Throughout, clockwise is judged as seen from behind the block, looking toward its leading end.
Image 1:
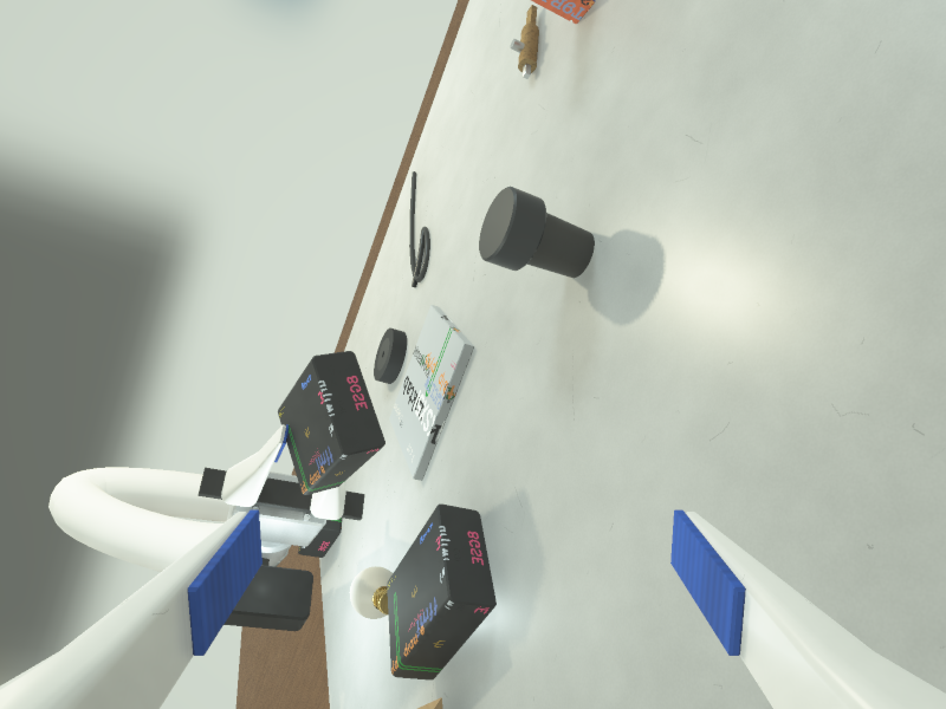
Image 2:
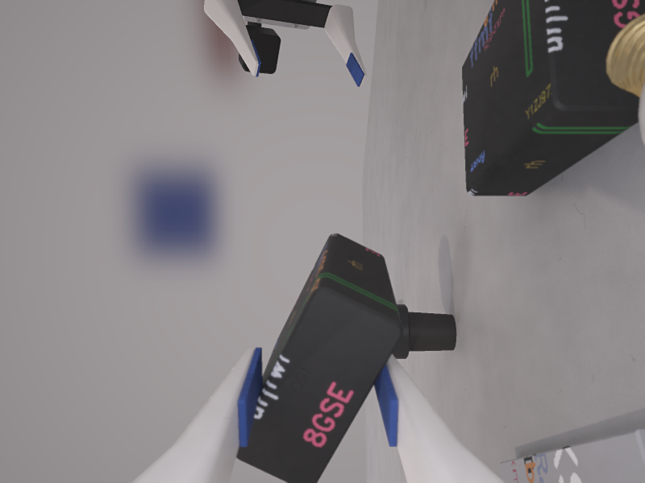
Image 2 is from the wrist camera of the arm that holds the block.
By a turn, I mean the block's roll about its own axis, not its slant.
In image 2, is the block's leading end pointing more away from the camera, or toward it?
Away
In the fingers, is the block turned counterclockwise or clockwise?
Clockwise
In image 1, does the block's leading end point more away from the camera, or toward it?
Toward
